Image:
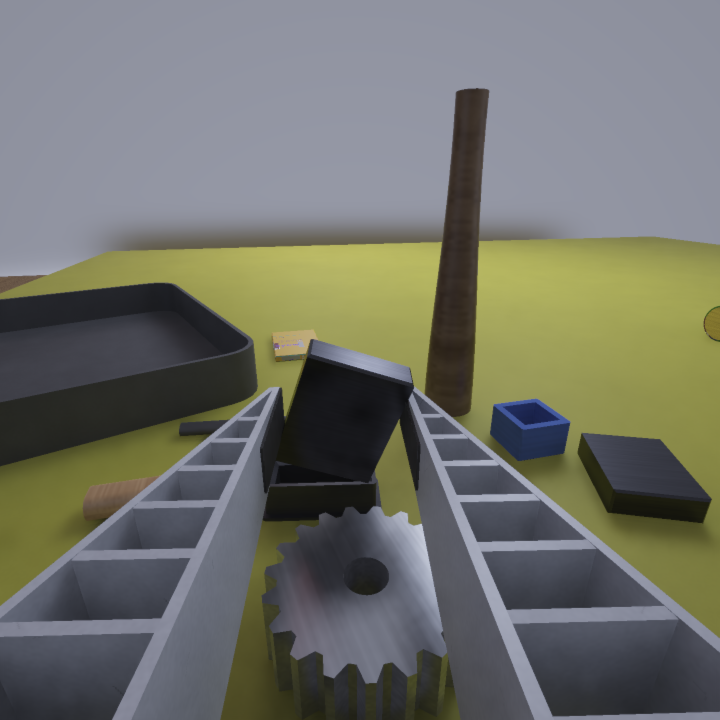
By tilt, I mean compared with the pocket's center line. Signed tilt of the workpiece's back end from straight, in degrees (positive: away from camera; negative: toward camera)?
-10°

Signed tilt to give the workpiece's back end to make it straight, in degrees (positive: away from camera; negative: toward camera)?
+10°

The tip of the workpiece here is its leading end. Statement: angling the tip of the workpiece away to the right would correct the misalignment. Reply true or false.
true

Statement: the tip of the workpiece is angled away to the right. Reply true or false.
false

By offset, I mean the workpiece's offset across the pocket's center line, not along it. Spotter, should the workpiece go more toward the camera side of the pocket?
No

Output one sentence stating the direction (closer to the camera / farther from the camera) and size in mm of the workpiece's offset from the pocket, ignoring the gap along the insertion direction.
The workpiece is 14 mm closer to the camera.

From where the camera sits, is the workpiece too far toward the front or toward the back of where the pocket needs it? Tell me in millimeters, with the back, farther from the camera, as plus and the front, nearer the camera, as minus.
-14 mm
